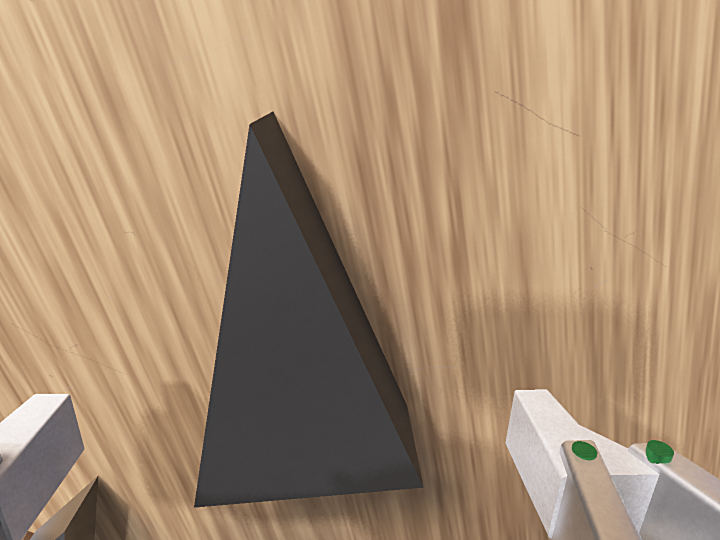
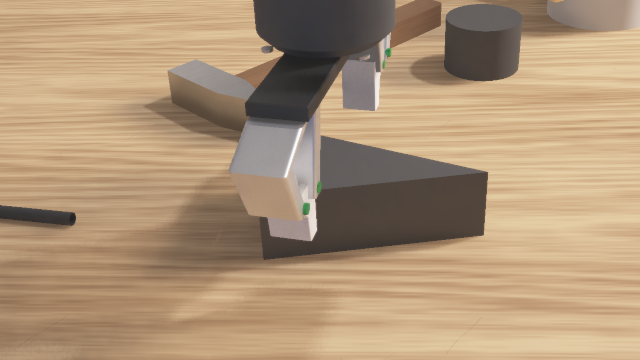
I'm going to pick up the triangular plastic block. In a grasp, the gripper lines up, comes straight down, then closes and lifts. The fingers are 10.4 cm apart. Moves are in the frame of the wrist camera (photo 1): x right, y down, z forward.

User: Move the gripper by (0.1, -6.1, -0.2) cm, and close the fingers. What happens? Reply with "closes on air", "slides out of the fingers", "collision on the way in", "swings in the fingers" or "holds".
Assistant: holds

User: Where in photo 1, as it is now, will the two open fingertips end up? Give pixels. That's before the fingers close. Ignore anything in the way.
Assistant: (74, 161) and (516, 166)
